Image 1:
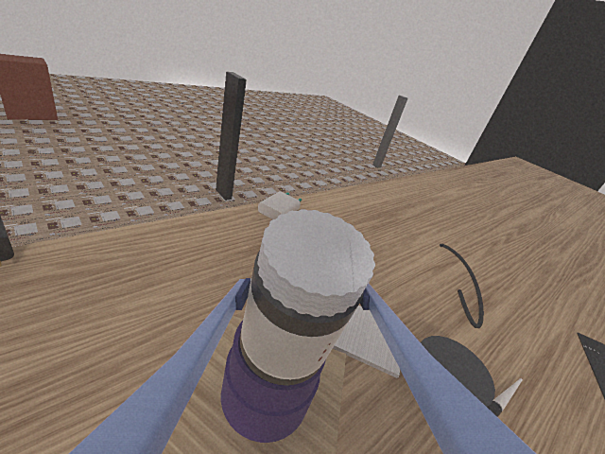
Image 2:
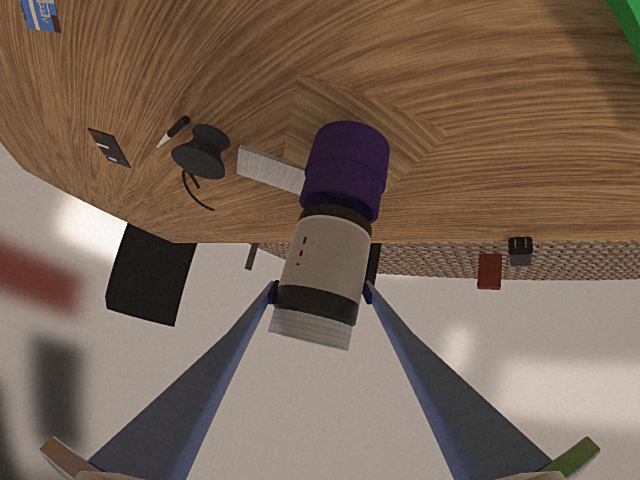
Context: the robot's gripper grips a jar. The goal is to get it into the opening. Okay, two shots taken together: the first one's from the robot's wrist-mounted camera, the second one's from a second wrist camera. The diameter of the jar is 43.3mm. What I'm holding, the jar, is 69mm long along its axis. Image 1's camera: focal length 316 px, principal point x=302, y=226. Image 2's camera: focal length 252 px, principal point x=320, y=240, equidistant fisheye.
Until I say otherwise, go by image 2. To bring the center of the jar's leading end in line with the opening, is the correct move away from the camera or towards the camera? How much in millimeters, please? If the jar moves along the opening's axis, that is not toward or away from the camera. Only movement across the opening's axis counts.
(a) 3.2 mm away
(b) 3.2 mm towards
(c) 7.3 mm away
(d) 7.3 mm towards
c
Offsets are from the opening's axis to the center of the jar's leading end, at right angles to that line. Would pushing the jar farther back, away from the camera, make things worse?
No
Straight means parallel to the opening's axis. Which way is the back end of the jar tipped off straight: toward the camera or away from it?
The back end is tipped toward the camera.
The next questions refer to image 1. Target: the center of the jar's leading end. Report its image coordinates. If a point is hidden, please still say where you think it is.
x=283, y=341
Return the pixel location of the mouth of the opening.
x=281, y=343
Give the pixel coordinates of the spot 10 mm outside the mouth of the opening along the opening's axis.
x=284, y=331
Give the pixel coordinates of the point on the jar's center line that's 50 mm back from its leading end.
x=307, y=280
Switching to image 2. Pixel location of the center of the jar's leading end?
x=336, y=223
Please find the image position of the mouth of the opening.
x=338, y=209
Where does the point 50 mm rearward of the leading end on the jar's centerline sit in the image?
x=316, y=306
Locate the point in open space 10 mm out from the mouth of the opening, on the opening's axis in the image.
x=334, y=224
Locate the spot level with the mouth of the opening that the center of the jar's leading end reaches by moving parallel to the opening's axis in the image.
x=340, y=205
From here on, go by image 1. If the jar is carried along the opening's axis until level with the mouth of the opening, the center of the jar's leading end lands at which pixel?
x=279, y=355
